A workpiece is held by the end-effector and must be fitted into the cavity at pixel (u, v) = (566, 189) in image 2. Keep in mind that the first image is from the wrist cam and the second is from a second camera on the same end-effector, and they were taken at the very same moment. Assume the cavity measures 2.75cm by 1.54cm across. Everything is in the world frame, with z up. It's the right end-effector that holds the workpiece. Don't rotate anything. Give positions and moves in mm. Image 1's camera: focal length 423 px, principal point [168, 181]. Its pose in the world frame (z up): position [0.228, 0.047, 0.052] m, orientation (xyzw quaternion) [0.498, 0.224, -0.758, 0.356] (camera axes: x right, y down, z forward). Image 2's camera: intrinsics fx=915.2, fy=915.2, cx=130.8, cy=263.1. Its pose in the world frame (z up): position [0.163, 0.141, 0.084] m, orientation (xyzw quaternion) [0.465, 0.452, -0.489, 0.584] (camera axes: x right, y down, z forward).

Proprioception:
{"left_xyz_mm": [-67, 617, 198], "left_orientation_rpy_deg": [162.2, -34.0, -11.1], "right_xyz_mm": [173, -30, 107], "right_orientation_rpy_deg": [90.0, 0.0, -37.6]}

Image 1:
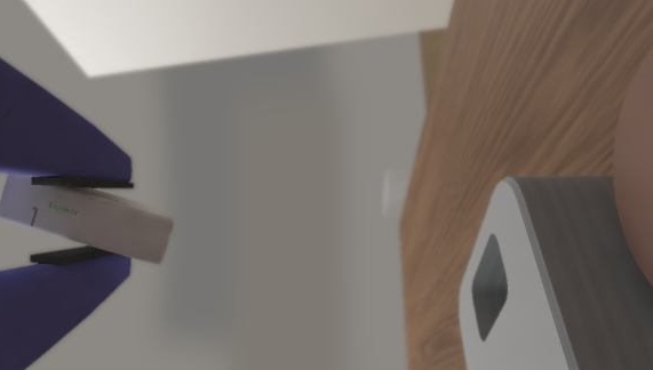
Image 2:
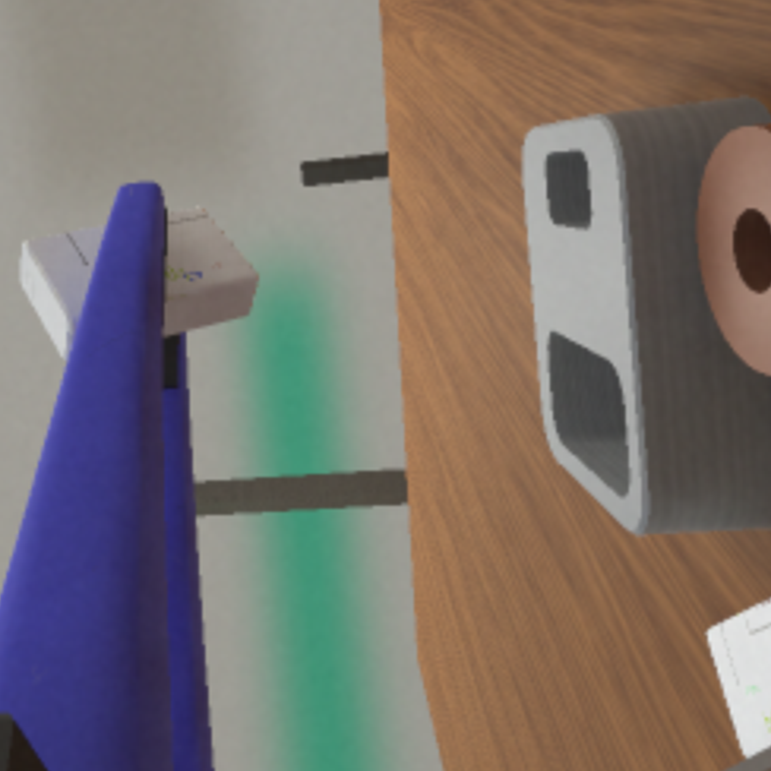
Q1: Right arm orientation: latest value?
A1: [90.0, 0.0, -37.6]
